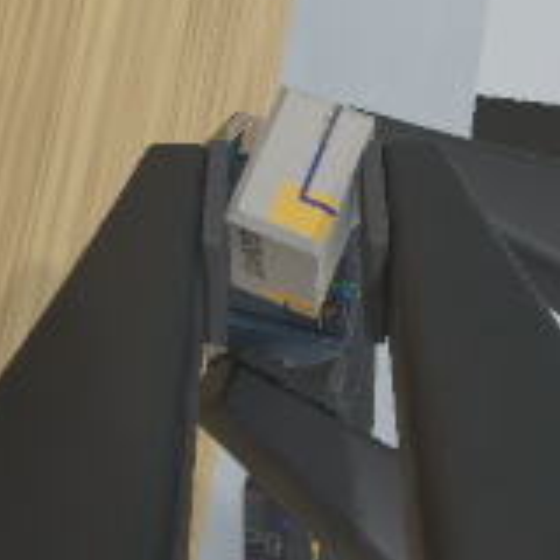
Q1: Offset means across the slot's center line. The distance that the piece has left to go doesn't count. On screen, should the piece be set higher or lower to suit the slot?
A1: higher

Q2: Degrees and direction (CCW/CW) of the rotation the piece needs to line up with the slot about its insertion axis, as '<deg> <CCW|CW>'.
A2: 13 CCW

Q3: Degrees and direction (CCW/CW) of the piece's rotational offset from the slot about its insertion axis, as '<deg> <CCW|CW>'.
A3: 13 CW

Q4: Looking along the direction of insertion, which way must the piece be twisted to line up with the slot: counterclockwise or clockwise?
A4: counterclockwise

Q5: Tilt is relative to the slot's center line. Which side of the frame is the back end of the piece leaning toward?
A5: Left

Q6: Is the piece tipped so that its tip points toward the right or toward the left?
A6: Its tip points toward the right.

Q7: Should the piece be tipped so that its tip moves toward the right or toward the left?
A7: Its tip should move toward the left.

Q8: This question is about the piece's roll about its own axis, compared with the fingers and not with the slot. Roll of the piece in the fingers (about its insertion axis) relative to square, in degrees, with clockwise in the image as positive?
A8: 23°

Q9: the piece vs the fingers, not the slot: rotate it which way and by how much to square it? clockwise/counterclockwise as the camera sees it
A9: counterclockwise, 23°

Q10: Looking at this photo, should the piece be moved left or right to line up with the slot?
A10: It should be moved right.

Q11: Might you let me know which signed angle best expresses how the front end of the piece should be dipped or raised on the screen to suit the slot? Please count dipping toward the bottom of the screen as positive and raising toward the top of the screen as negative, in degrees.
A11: -5°

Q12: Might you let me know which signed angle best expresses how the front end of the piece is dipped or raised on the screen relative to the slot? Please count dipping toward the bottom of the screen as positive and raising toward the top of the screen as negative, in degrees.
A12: +5°

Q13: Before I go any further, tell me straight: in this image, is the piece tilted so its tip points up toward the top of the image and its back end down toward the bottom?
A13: No
